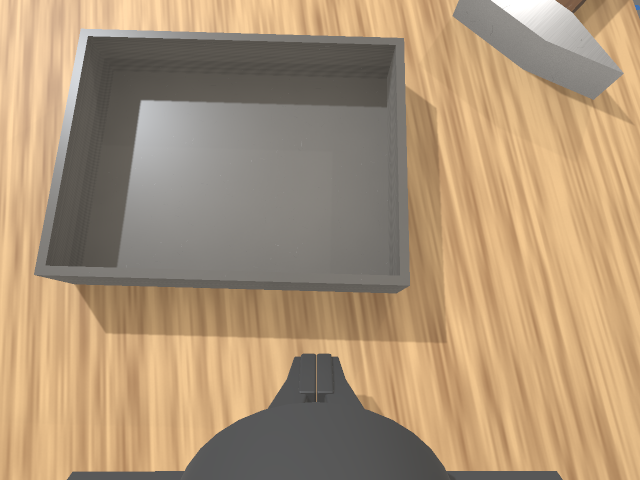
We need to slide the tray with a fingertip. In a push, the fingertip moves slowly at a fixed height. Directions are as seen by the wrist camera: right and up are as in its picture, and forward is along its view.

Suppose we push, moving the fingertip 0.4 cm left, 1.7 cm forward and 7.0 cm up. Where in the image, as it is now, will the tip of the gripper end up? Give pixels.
(308, 206)

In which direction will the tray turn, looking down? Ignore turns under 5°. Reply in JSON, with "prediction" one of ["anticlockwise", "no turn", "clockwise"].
{"prediction": "anticlockwise"}

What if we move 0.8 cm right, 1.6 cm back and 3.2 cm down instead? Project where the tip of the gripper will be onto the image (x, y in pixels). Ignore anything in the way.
(336, 471)
